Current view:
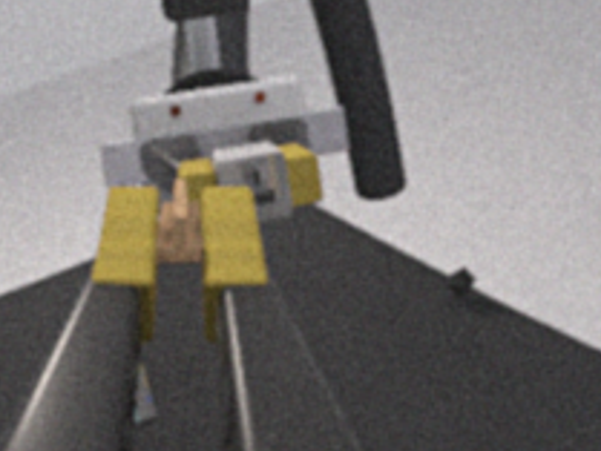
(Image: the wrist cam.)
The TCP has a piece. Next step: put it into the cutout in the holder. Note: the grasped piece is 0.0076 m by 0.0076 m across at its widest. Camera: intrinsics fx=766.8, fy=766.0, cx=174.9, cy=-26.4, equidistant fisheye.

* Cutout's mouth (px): [255, 189]
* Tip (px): [180, 196]
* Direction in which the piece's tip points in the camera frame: [0.01, 0.14, 0.99]
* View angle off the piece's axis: 9 deg
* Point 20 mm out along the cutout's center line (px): [264, 203]
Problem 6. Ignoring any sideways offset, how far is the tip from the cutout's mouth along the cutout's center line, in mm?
Can't tell exactly when looking along the axis: roughly 1 to 19 mm. A side view would help.
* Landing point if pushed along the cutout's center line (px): [180, 193]
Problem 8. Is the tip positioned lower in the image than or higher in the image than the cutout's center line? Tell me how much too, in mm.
Lower, 0.6 mm
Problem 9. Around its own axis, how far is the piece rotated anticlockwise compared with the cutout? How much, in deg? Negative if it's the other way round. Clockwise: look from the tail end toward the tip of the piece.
-9
